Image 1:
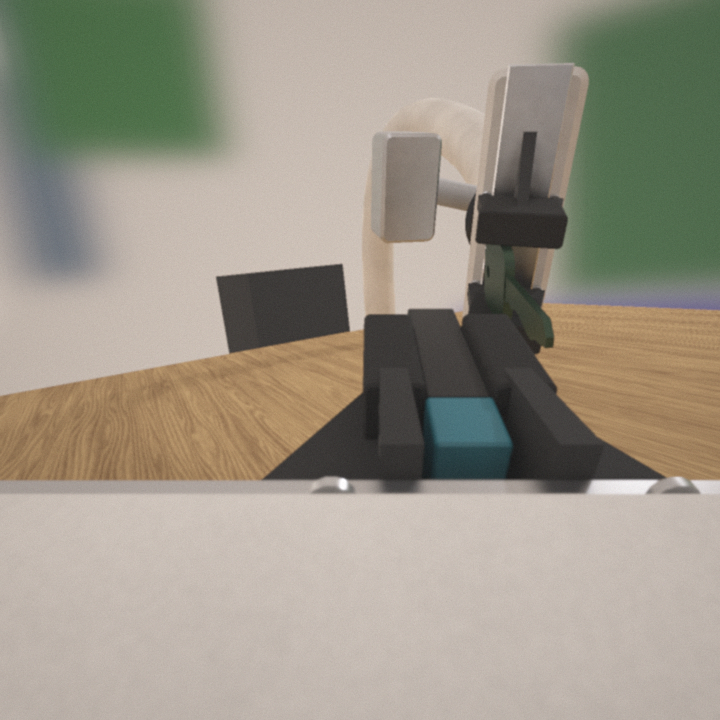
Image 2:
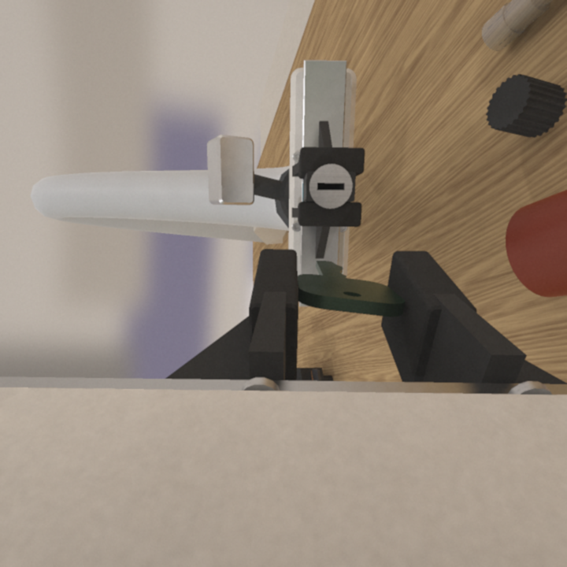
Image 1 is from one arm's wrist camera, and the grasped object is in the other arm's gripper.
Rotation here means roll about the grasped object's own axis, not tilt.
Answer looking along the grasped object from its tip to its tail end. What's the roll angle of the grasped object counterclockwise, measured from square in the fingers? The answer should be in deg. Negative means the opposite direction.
6
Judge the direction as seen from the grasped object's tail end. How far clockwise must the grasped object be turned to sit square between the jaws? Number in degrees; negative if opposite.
-6
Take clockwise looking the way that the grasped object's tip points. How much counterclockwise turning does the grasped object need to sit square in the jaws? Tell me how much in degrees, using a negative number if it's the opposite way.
6
